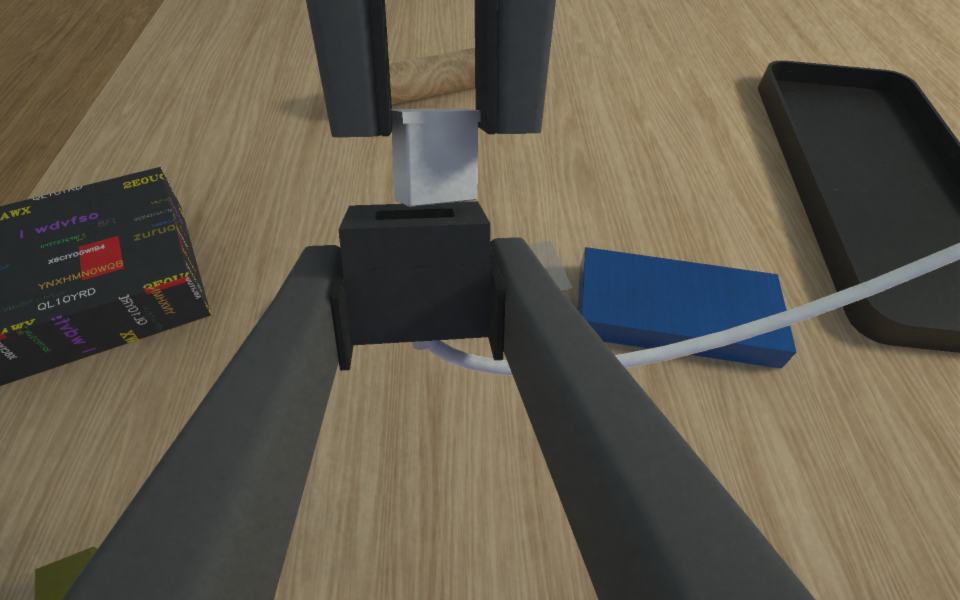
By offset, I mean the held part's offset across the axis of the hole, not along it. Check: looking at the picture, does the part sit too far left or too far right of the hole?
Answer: Too far right
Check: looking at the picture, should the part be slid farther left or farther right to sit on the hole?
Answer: Farther left
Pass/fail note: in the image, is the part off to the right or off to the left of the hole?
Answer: Off to the right
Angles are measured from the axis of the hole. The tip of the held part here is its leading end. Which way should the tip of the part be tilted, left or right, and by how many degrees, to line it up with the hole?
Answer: Right, 1.6 degrees
